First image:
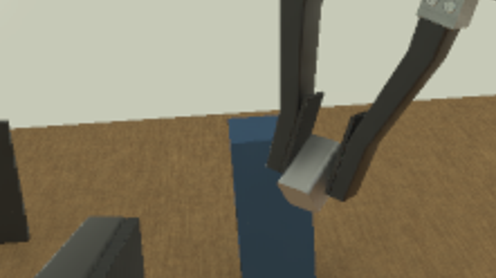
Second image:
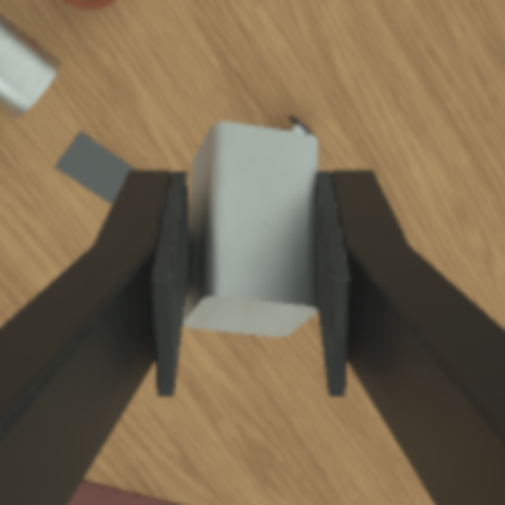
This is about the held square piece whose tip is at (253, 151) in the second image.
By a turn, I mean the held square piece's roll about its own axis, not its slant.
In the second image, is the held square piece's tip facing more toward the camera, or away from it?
away
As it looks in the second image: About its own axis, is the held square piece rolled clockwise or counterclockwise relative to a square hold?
clockwise
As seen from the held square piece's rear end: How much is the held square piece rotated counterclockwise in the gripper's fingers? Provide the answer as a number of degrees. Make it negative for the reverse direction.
-16
